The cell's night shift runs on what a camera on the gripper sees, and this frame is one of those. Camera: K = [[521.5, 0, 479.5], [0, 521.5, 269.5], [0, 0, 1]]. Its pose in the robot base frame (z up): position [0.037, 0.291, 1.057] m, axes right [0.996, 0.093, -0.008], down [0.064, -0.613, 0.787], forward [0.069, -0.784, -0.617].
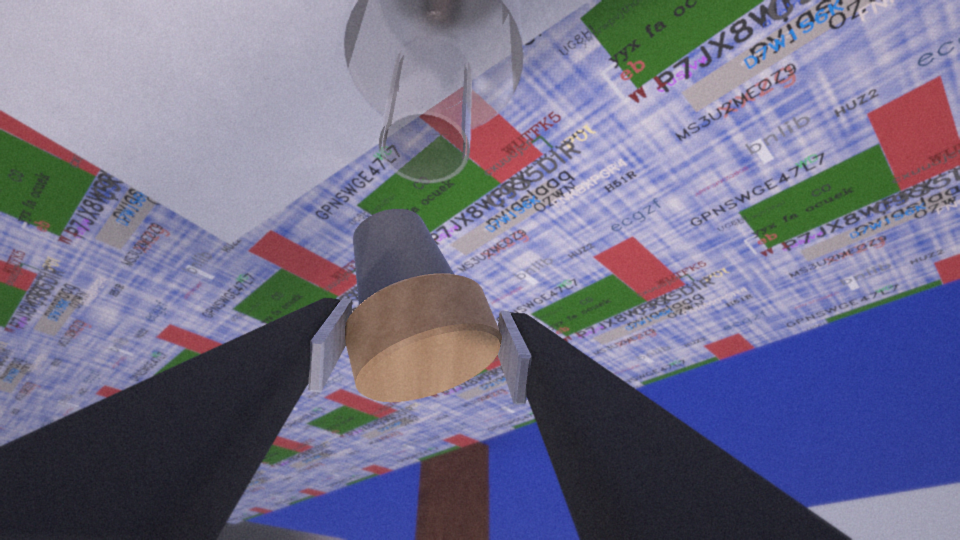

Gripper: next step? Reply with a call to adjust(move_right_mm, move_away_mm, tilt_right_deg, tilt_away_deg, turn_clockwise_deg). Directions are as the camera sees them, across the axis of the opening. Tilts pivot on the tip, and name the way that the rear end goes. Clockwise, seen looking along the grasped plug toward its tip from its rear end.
adjust(6.5, -0.5, -21, -1, 0)

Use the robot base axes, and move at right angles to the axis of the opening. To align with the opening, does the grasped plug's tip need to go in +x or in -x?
+x

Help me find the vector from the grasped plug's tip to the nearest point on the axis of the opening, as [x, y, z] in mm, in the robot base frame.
[6.5, -0.2, 0.0]

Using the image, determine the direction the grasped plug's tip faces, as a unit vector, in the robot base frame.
[-0.35, 0.05, -0.94]

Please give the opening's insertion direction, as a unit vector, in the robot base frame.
[0.00, 0.00, -1.00]

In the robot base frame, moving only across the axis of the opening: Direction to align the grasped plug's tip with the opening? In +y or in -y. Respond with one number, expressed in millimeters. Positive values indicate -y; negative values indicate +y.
+0.2

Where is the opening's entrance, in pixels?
(424, 149)

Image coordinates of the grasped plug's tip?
(389, 233)

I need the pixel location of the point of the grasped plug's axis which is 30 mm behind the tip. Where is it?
(421, 333)

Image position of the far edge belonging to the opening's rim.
(419, 179)

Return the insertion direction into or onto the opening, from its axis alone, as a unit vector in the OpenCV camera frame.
[0.01, -0.79, 0.62]

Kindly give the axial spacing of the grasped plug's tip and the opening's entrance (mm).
34.8 mm

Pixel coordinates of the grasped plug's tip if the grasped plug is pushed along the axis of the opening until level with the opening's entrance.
(402, 146)

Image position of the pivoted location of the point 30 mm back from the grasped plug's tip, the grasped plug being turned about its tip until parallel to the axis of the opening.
(373, 334)
